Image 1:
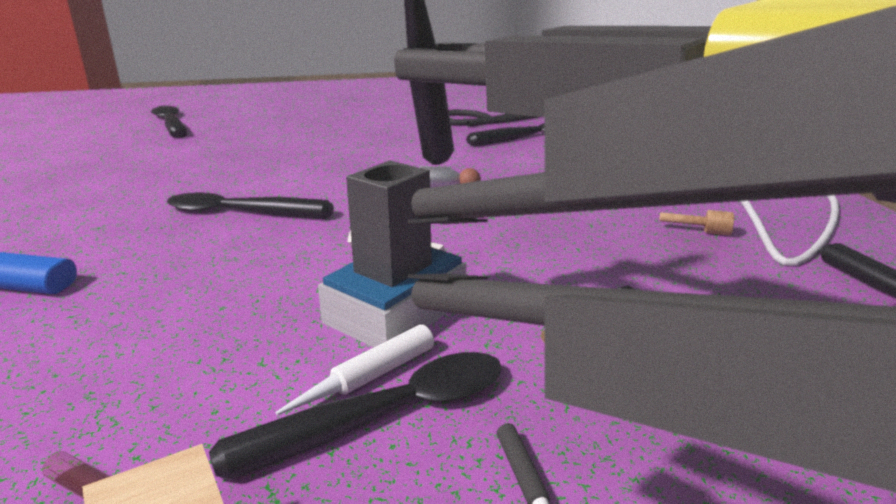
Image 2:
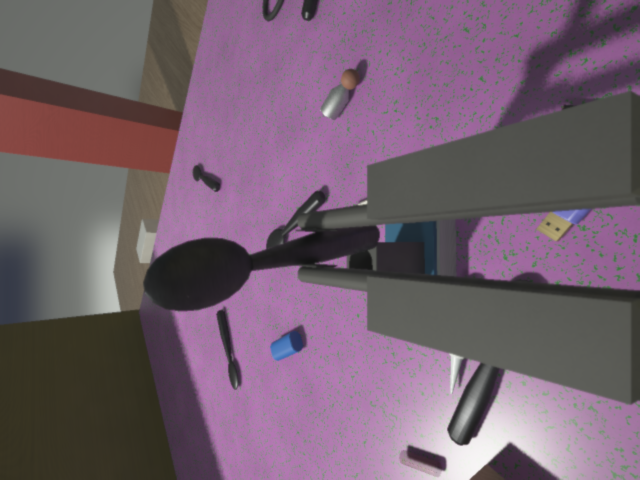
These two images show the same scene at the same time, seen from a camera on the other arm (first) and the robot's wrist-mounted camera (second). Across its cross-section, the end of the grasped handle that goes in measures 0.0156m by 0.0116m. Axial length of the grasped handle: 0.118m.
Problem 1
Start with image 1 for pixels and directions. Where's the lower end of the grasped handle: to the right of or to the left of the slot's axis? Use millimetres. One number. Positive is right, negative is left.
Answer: 23.2

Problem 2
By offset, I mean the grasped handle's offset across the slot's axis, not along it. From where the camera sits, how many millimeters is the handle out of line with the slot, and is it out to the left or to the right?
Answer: 23.2 mm, to the right

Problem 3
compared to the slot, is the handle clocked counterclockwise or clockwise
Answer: clockwise

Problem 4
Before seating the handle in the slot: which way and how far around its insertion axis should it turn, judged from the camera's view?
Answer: counterclockwise 9.6°

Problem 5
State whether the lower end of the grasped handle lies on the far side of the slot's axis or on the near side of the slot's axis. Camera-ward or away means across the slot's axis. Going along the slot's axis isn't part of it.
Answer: far side

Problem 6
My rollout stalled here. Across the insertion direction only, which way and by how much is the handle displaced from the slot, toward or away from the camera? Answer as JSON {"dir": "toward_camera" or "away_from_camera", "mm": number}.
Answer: {"dir": "away_from_camera", "mm": 4.5}

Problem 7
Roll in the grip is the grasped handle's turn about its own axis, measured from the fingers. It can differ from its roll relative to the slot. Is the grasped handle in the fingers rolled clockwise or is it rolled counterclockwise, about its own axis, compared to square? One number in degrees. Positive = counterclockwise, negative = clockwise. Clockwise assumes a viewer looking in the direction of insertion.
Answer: -9.3

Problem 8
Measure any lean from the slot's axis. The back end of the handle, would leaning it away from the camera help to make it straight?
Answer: Yes
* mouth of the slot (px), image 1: (388, 172)
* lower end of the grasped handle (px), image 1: (439, 160)
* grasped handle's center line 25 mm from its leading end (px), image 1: (431, 108)
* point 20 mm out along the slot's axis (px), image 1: (386, 129)
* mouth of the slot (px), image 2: (360, 266)
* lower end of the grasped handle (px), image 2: (375, 234)
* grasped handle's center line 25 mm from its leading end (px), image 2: (342, 241)
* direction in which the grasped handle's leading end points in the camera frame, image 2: [0.78, -0.18, 0.60]
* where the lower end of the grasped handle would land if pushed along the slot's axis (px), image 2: (379, 234)
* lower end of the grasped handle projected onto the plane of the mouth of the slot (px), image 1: (439, 168)

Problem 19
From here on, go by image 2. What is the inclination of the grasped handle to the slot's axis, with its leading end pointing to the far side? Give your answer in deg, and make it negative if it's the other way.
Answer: -2.0

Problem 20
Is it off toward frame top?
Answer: Yes

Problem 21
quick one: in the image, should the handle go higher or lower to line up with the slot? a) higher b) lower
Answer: b

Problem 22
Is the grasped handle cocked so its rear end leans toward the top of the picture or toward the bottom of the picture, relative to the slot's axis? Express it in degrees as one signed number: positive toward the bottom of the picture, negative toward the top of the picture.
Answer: 10.0
